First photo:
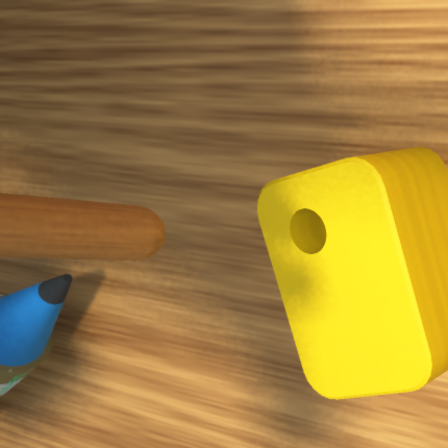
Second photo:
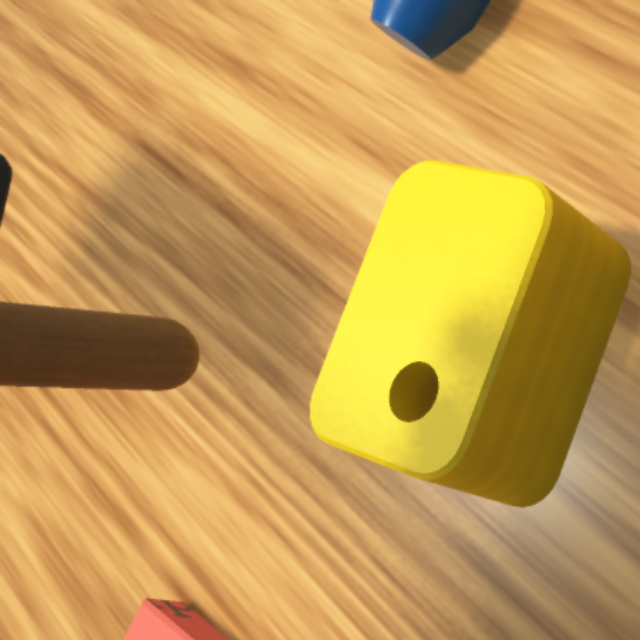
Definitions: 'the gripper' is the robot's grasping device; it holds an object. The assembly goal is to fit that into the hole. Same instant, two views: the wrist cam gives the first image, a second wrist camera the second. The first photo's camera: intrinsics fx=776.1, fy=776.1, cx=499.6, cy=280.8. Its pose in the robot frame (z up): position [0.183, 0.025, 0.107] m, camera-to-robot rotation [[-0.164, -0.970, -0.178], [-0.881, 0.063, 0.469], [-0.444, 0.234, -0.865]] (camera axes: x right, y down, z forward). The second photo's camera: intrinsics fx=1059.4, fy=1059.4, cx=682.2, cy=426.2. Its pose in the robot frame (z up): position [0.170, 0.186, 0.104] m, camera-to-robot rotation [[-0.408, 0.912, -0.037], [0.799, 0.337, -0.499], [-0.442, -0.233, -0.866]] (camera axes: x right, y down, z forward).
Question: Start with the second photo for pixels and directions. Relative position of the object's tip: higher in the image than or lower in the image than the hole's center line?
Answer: lower
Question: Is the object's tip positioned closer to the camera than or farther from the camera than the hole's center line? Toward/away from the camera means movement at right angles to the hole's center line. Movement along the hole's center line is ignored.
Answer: farther
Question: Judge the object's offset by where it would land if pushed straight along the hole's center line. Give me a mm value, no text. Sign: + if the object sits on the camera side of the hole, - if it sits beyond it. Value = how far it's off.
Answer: -1.0
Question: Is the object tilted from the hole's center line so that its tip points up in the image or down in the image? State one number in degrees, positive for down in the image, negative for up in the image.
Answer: -14
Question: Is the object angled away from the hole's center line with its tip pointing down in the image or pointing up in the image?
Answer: up
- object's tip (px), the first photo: (159, 234)
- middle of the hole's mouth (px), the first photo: (307, 231)
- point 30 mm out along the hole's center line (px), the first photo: (136, 277)
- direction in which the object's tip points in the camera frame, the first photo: [0.50, 0.00, 0.87]
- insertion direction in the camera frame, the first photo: [0.44, -0.23, 0.87]
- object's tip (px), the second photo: (191, 356)
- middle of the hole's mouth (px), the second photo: (413, 391)
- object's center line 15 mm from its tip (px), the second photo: (13, 344)
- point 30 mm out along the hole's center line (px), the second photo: (179, 298)
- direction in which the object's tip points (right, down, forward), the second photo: [0.50, 0.00, 0.87]
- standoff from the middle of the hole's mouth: 26.1 mm
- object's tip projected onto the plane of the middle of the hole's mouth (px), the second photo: (392, 425)
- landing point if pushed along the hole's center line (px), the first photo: (305, 202)
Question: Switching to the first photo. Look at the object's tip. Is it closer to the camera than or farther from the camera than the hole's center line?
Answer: closer
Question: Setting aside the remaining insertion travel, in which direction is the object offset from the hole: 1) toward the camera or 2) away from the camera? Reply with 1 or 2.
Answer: 1
